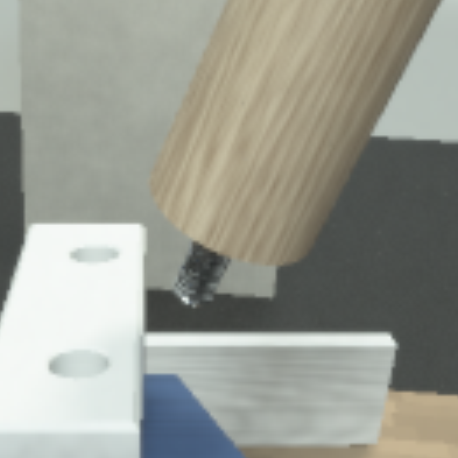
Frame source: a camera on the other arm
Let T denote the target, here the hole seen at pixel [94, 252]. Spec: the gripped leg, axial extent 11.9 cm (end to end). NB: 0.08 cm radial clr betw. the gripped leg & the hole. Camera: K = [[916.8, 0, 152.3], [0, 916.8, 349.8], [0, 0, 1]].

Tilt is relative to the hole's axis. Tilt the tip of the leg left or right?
Right
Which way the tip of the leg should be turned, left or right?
It should be turned to the right.
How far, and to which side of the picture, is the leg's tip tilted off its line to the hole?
19° to the left
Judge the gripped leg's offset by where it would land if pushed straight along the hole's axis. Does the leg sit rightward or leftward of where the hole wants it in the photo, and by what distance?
Rightward, 14.3 mm
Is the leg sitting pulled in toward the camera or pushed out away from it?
Pulled in toward the camera, 17.3 mm.
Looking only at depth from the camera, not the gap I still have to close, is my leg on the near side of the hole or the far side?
It's on the near side.
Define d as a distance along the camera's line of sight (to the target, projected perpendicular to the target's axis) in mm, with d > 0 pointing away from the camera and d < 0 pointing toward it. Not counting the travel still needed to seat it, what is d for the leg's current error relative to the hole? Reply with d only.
-17.3
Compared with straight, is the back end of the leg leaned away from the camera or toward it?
Toward the camera
